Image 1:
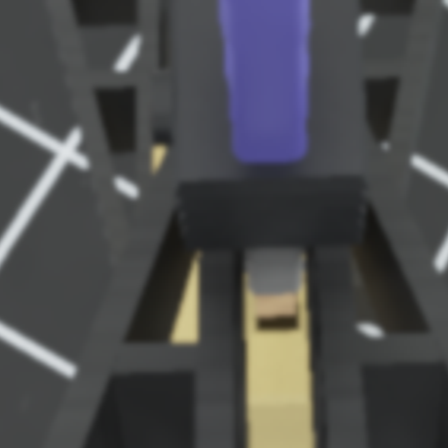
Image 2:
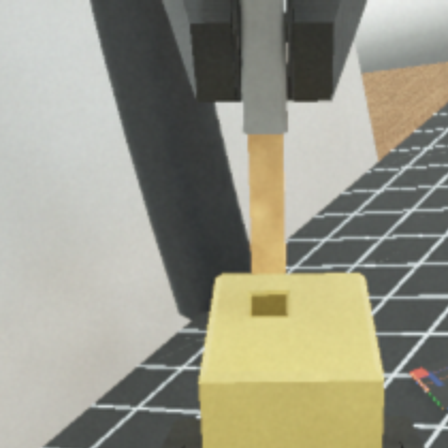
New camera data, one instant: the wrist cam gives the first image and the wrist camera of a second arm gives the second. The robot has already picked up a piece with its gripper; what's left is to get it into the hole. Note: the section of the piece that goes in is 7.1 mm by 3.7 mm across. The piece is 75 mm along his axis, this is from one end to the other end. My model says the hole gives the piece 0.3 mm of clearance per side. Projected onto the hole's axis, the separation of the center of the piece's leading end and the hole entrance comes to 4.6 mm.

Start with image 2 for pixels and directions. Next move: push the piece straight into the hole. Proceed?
Yes. It's lined up and straight, so push it straight in.
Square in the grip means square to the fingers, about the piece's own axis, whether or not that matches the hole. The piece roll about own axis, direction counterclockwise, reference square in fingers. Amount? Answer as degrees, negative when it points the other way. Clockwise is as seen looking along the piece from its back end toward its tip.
0
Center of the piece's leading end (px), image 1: (275, 280)
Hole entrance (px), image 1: (277, 292)
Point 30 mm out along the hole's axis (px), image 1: (273, 188)
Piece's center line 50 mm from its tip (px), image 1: (266, 61)
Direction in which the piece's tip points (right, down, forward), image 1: [0.01, 0.29, 0.96]
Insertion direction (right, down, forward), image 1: [0.01, 0.29, 0.96]
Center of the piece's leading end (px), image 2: (269, 264)
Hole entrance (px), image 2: (268, 303)
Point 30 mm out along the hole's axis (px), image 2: (261, 21)
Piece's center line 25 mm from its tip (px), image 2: (263, 25)
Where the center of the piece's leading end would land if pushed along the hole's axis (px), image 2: (270, 303)
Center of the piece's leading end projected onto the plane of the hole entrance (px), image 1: (275, 293)
